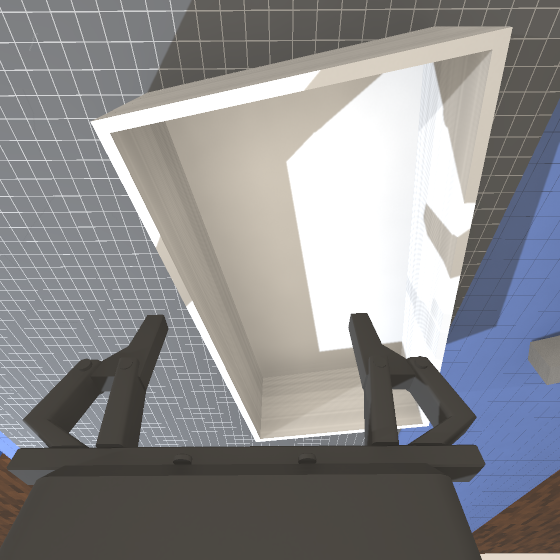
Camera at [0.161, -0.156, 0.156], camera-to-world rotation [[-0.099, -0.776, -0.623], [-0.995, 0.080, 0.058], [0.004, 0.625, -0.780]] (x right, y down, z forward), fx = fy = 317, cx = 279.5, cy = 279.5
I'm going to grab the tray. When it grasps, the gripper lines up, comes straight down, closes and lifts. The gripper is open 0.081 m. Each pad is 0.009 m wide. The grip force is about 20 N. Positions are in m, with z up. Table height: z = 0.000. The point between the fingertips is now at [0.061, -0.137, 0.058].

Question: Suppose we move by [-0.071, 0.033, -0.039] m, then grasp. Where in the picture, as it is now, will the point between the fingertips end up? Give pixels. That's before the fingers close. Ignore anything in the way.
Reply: [227, 355]

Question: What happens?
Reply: It's held firmly, and lifts cleanly.

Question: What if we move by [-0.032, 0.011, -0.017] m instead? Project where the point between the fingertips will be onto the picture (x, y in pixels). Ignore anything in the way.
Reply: [248, 340]

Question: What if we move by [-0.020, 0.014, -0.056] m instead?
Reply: [244, 280]
